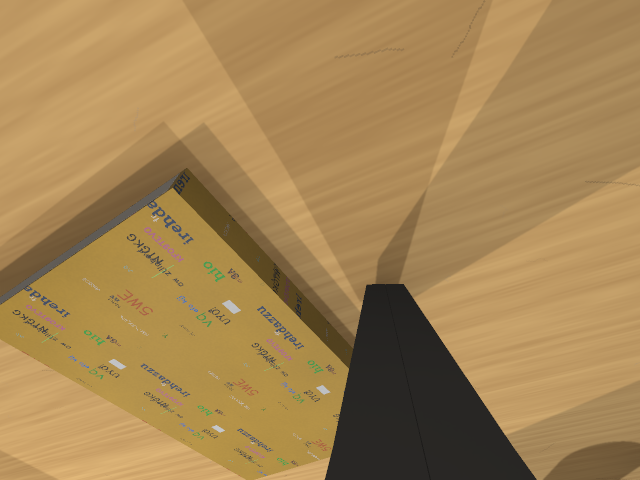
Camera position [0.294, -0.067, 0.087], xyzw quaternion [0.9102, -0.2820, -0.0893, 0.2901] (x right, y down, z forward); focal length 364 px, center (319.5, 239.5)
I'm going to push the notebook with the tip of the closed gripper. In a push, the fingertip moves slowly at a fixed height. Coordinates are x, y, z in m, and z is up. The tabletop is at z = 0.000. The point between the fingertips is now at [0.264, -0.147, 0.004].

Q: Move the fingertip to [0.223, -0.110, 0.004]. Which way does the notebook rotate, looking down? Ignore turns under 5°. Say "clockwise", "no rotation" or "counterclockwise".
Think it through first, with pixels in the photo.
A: The push goes from [381, 301] to [208, 286].
In the photo, it goes mostly left.
The center of mass is at [227, 372]. Projected to the push's height, it's at [228, 368].
The push's line passes above the center of mass.
Pushing left, above the center of mass, turns it counterclockwise.
Answer: counterclockwise

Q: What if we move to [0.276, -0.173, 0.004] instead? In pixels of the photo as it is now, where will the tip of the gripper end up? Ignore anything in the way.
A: [451, 332]

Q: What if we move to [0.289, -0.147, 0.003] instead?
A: [454, 264]

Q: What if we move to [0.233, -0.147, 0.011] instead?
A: [303, 353]
